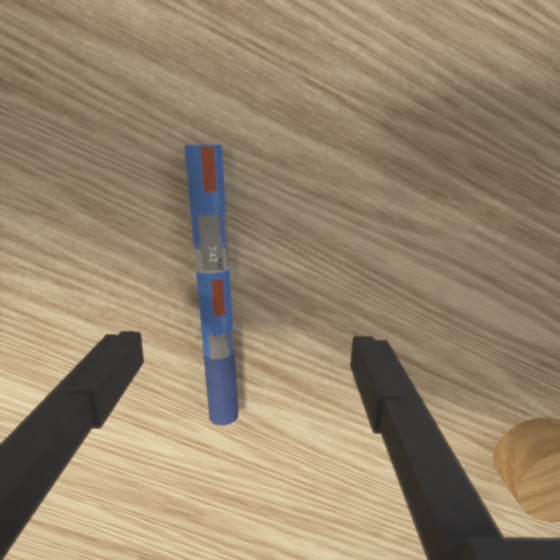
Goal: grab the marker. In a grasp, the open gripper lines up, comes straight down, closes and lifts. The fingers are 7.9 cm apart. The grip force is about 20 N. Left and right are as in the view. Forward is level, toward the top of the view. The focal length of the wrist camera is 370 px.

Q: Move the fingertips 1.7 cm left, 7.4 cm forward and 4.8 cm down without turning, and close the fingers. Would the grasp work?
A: Yes

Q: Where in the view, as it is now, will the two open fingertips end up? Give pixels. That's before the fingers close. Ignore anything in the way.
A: (122, 143) and (301, 148)
